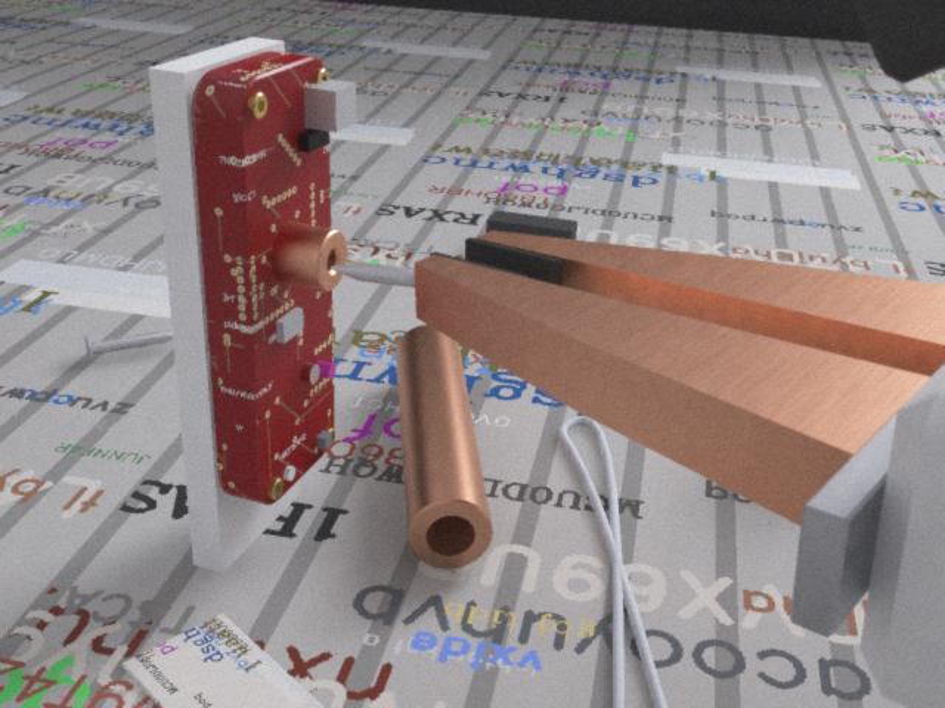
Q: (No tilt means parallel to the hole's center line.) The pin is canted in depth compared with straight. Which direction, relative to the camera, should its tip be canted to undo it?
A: Away from the camera

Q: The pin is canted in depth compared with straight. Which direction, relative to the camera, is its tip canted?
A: Toward the camera

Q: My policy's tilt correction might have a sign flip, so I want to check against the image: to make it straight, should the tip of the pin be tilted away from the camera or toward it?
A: The tip should be tilted away from the camera.

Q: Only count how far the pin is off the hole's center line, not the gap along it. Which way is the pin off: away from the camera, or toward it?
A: toward

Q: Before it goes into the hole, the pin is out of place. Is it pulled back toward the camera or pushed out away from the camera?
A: Pulled back

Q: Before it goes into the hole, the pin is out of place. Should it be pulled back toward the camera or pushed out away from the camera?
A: Pushed out

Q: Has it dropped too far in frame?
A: Yes

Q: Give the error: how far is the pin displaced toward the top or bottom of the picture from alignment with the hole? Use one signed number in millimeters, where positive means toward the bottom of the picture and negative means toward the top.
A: +1.7 mm

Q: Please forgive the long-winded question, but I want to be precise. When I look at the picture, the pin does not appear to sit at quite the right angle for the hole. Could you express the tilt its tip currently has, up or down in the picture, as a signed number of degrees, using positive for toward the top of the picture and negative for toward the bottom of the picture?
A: -4°

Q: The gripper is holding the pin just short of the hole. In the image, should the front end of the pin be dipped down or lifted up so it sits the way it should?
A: up
